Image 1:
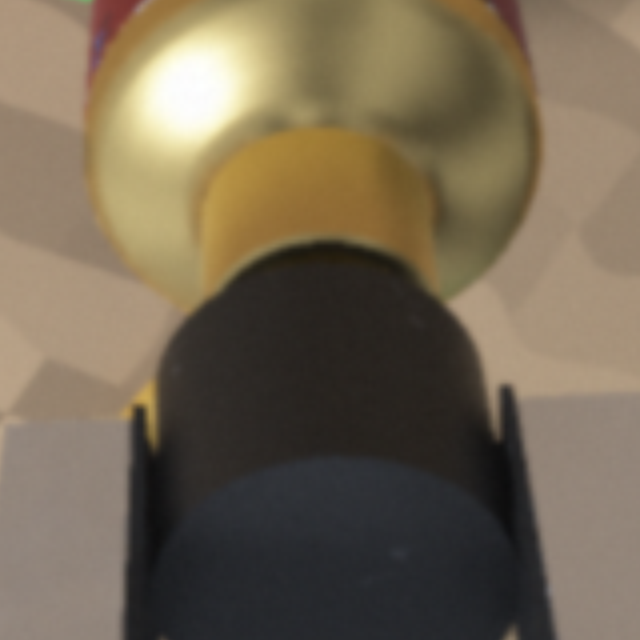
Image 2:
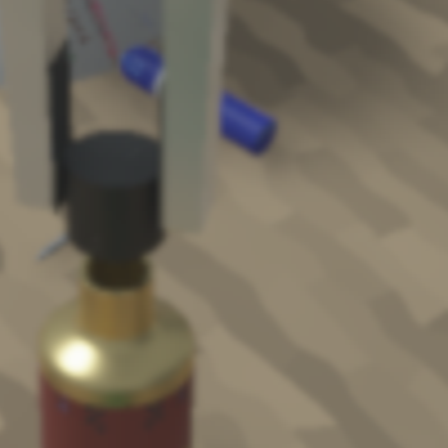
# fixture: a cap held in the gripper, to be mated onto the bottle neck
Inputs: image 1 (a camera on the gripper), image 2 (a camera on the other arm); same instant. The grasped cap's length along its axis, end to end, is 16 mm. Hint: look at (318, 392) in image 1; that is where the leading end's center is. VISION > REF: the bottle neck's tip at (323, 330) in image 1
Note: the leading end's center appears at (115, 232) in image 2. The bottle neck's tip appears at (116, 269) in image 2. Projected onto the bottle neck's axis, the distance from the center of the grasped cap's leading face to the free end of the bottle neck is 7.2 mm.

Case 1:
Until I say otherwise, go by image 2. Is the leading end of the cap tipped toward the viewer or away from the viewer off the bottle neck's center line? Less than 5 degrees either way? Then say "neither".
neither
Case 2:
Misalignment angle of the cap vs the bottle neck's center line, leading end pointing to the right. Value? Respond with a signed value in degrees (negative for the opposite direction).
-1.2
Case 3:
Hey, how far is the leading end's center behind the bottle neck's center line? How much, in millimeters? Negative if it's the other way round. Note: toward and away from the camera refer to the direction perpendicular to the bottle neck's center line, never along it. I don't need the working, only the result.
2
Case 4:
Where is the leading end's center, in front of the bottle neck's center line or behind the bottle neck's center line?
Behind
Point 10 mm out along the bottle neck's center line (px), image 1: (330, 445)
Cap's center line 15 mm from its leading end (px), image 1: (334, 580)
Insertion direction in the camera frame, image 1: [0.06, -0.58, 0.81]
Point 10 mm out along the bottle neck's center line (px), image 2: (116, 224)
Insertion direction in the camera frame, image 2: [0.11, 0.77, 0.63]
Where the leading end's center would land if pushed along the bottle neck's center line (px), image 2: (116, 263)
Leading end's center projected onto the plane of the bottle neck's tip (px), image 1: (313, 311)
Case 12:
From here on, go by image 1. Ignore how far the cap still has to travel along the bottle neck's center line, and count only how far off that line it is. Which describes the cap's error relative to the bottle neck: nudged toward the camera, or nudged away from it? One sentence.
It's nudged toward the camera.
